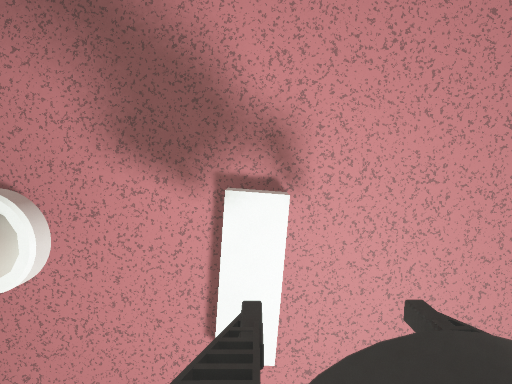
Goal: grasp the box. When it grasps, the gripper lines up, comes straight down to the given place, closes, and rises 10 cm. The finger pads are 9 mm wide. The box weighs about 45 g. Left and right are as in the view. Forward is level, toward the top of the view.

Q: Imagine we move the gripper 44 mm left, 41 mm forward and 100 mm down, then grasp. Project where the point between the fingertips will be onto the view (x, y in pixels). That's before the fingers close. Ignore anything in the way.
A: (250, 205)

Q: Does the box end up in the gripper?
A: Yes

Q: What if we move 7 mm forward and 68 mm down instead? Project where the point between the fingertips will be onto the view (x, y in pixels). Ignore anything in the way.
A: (308, 255)

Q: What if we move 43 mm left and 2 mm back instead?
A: (250, 314)
